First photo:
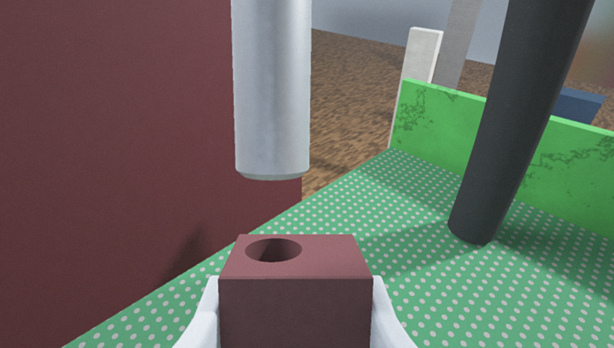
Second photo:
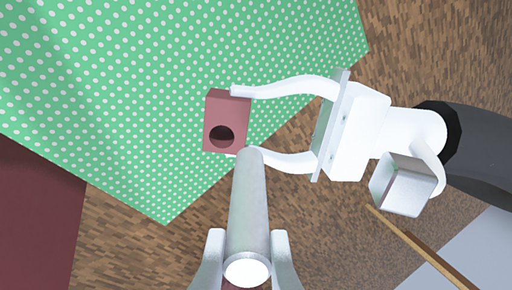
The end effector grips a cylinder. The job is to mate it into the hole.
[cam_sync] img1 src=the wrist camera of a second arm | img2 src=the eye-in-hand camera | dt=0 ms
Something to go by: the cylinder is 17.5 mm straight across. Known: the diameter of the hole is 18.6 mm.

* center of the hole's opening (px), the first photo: [273, 249]
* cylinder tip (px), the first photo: [272, 174]
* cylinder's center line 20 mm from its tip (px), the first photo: [272, 89]
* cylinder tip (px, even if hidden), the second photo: [249, 158]
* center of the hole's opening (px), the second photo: [221, 137]
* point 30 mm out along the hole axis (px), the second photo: [216, 157]
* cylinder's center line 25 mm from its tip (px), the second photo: [249, 180]
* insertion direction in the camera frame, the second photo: [0.00, -0.44, 0.90]
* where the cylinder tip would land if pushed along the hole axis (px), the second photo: [250, 139]
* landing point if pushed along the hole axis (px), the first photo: [273, 282]
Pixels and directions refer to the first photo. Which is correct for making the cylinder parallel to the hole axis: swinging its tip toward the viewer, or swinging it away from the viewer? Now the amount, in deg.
0°
